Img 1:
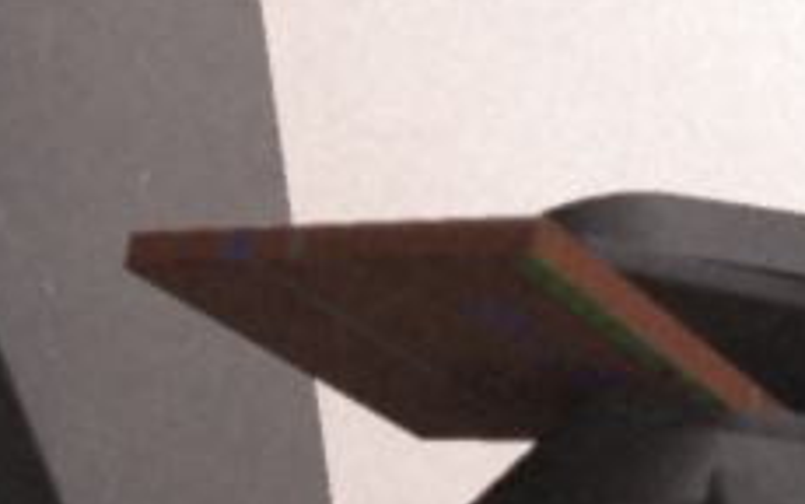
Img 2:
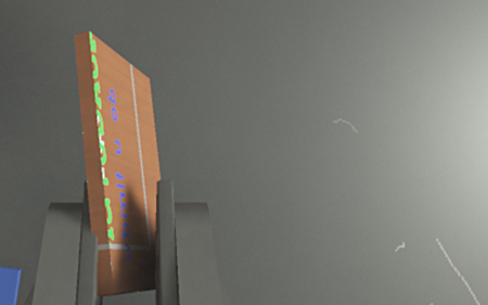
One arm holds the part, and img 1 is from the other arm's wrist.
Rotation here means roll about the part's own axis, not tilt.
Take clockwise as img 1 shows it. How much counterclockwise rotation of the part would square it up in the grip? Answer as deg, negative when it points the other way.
19.0

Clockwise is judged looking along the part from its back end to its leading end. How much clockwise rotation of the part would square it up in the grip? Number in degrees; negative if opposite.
19.0
